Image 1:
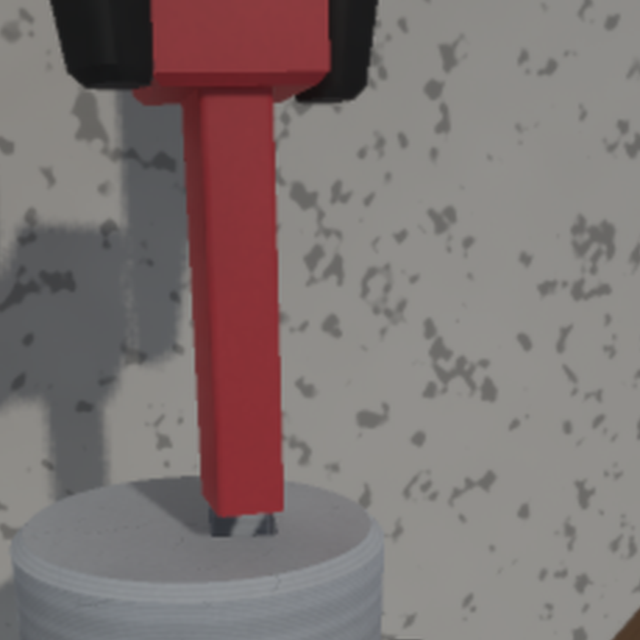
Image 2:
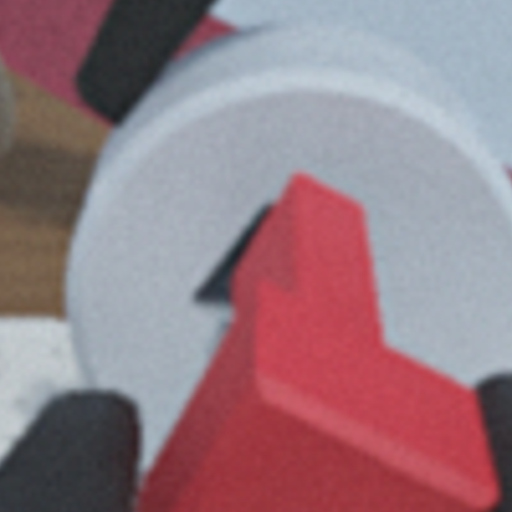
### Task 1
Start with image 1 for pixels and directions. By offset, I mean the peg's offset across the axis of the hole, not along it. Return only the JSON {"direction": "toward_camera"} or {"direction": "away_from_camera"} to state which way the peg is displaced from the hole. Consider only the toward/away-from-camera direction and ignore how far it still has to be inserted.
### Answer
{"direction": "toward_camera"}
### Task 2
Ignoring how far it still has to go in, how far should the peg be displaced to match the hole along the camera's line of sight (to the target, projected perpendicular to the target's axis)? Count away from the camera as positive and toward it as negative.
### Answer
+5 mm
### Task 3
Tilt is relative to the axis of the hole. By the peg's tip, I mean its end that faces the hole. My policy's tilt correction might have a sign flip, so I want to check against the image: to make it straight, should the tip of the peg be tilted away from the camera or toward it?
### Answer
The tip should be tilted away from the camera.
